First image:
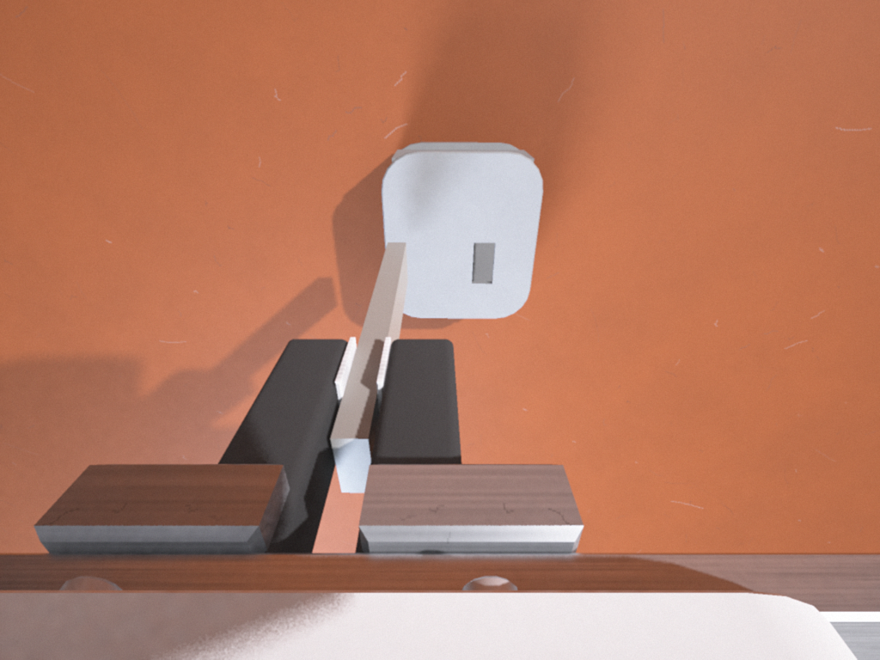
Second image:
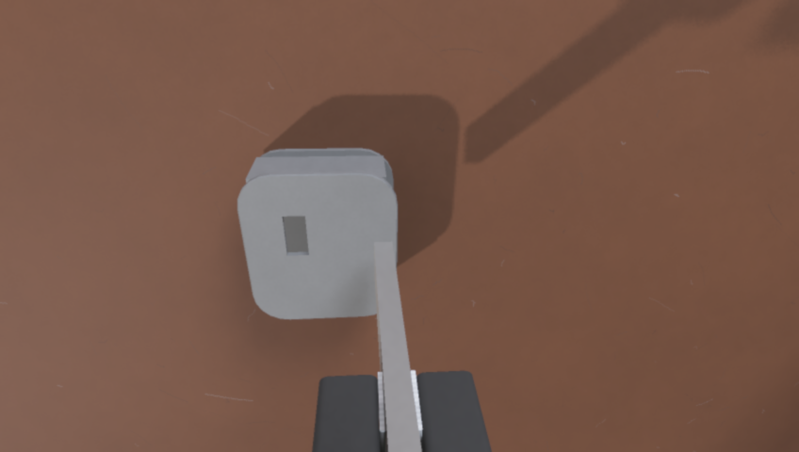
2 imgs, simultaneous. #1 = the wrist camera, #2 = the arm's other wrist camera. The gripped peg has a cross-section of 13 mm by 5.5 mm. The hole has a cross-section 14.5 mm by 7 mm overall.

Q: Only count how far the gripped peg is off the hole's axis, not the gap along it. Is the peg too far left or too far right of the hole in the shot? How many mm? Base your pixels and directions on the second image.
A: Right, 28 mm
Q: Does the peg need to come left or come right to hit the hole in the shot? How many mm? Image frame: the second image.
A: Left, 28 mm
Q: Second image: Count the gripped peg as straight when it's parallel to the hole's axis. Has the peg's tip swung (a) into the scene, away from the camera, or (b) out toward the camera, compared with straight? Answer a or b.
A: a
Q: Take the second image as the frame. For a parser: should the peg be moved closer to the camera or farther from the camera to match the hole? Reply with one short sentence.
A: It should be moved closer to the camera.
